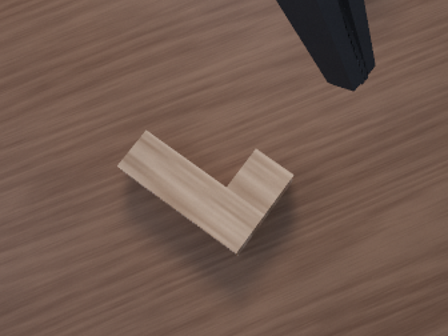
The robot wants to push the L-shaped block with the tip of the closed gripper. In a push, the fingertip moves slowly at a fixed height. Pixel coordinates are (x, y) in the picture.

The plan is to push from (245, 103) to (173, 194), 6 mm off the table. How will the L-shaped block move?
It slides, and turns counterclockwise by about 30° (seen from above).
